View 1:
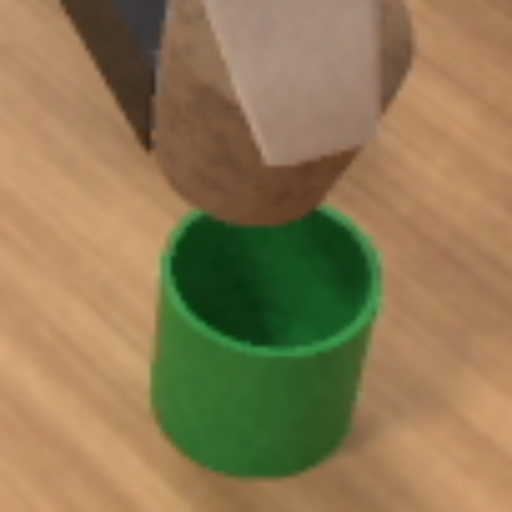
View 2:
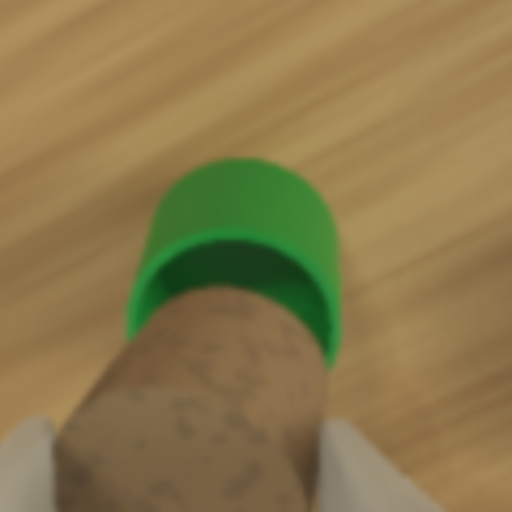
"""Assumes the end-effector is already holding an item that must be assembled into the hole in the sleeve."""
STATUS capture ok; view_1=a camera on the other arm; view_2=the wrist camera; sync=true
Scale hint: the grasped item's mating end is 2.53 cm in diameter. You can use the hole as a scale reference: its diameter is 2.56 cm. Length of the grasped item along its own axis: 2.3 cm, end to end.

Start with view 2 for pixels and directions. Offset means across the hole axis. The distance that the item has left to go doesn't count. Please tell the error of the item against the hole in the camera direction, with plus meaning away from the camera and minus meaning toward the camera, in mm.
-5.4 mm

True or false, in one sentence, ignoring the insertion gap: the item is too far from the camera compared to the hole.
False, it is not too far from the camera.

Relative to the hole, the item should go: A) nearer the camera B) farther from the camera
B

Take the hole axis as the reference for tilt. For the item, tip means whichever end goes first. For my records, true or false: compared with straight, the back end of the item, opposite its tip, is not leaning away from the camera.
False

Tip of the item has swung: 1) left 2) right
2
